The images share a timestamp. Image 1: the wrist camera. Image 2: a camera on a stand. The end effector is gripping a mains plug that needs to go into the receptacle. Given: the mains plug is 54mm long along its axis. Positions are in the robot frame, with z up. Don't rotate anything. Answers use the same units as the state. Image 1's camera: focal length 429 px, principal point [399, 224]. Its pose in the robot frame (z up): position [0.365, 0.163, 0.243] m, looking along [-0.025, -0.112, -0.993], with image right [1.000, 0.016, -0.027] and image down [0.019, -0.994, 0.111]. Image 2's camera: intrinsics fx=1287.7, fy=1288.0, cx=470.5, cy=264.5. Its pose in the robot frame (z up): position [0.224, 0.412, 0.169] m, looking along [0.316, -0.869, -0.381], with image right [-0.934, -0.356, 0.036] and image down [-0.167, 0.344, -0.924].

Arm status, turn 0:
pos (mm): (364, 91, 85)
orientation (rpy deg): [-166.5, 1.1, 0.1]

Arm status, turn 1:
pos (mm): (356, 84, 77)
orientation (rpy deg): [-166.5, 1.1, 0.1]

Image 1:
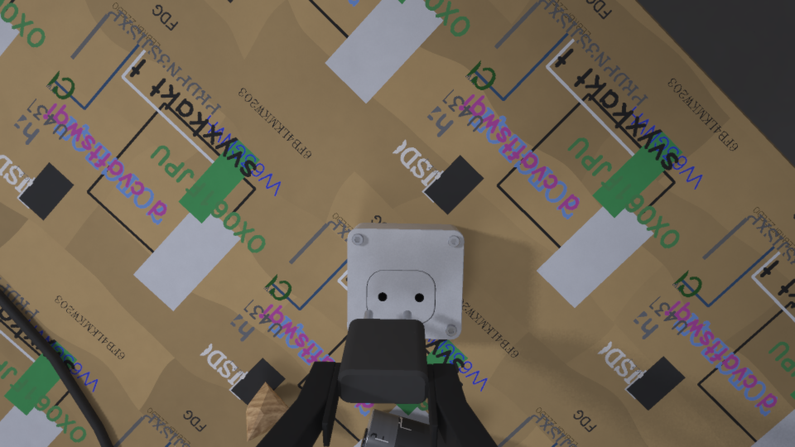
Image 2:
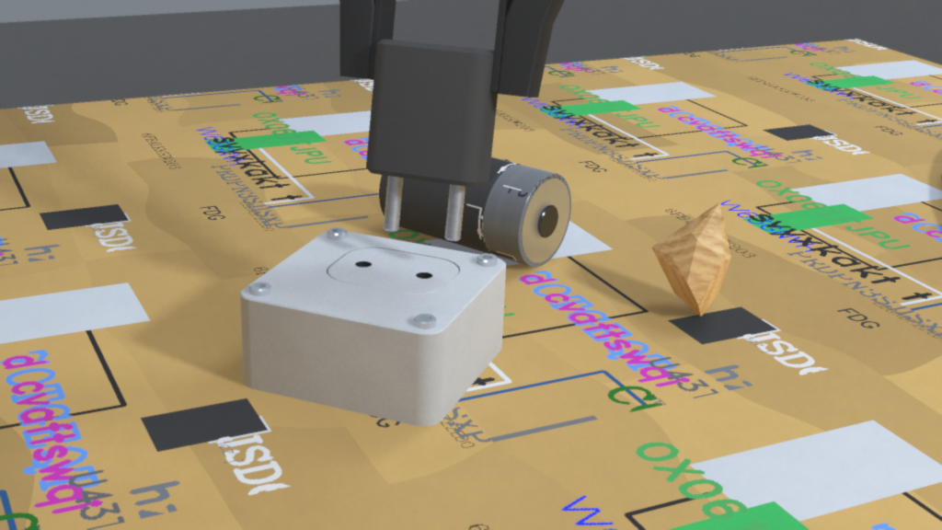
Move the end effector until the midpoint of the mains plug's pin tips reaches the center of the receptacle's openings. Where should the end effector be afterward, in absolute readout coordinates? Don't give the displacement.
(362, 89, 67)
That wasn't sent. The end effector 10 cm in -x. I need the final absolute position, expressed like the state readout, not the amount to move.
(256, 84, 77)
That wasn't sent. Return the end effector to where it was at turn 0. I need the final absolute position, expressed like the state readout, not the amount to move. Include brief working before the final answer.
Now at (356, 84, 77)
Move by (8, 7, 8)
x: 356 + 8 = 364
y: 84 + 7 = 91
z: 77 + 8 = 85
Final answer: (364, 91, 85)
